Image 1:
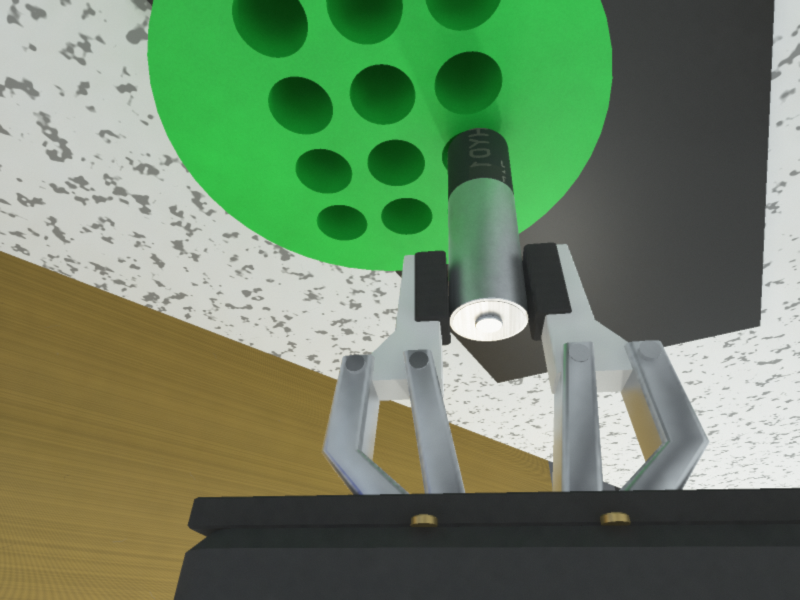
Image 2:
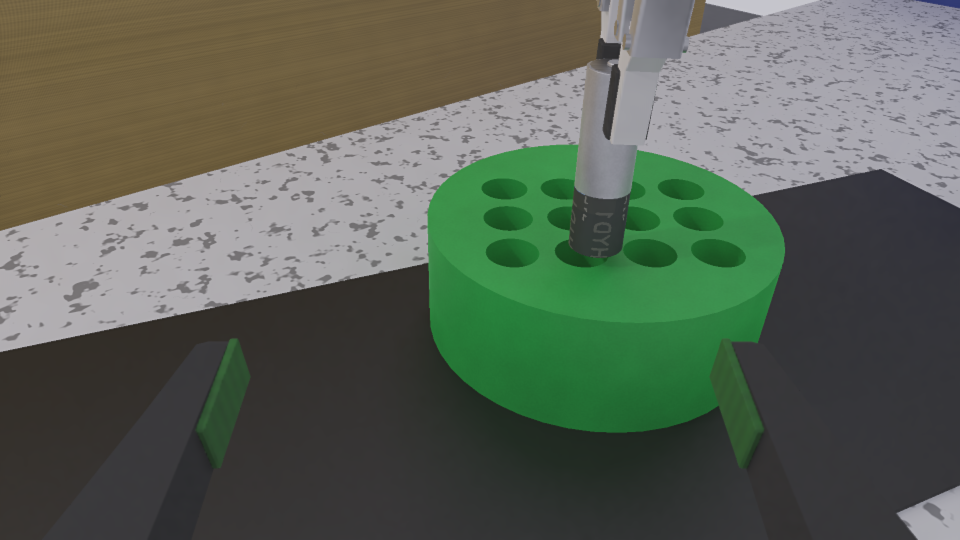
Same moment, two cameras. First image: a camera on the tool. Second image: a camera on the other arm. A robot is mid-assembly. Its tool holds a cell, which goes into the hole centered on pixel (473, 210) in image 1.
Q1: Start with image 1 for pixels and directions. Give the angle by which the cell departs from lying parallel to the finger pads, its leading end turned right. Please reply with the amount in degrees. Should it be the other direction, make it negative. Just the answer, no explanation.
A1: 2
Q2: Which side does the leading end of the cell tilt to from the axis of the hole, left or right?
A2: Right
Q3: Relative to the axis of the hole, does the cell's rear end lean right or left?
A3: Left
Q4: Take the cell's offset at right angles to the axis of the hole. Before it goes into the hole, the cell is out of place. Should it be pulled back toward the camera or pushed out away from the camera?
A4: Pushed out
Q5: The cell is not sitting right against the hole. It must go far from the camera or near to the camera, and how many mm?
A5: Far from the camera, by 32 mm.
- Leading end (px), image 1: (477, 153)
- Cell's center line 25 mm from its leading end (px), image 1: (480, 203)
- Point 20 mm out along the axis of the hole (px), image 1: (477, 247)
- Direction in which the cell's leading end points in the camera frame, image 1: [0.05, -0.82, 0.58]
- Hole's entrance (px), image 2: (512, 252)
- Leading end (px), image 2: (595, 244)
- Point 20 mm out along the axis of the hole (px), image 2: (514, 208)
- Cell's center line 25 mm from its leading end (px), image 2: (602, 186)
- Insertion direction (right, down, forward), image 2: [-0.02, 0.83, 0.56]
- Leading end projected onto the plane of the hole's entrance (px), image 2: (593, 255)
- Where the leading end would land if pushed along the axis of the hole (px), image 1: (476, 144)
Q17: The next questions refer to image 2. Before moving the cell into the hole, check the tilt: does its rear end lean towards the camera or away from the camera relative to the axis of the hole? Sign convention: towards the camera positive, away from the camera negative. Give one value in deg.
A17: -2
